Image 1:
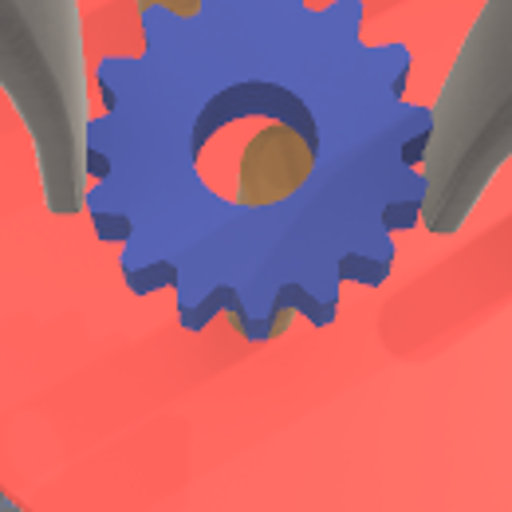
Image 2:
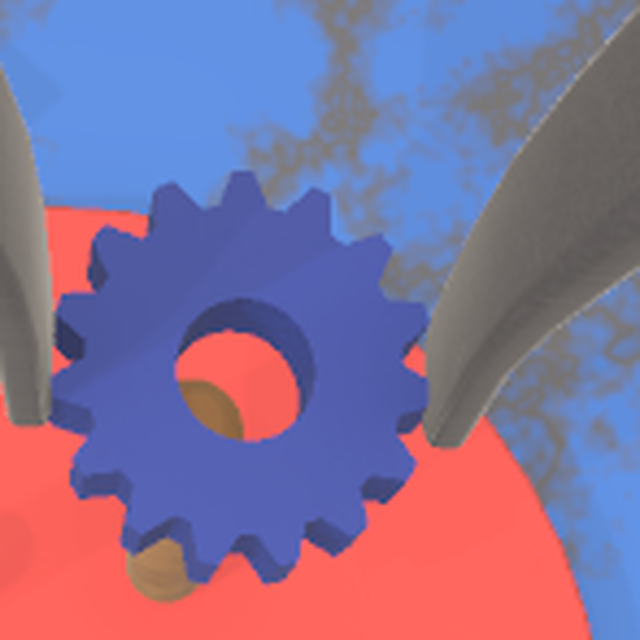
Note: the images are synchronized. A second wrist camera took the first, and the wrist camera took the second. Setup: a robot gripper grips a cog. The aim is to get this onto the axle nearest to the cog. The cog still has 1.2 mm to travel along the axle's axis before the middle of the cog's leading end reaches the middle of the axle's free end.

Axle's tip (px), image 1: (289, 162)
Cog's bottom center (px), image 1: (254, 175)
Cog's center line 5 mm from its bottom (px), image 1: (254, 154)
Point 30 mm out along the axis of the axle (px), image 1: (319, 10)
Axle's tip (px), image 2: (192, 424)
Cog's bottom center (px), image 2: (233, 399)
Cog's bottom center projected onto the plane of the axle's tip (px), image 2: (231, 404)
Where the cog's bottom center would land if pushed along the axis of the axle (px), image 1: (253, 180)
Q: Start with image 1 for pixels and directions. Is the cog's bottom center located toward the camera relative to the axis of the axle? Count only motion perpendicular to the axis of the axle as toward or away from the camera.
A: Yes
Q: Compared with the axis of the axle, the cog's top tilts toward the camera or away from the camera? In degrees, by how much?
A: Away, 1°
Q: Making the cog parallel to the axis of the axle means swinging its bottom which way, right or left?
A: Left
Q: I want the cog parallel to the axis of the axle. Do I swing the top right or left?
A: Right
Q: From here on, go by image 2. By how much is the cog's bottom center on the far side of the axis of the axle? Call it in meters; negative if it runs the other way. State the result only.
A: 0.0027
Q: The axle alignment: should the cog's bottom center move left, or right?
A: Left
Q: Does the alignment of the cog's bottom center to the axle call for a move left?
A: Yes
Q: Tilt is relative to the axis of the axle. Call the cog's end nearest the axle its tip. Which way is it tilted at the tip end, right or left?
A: left
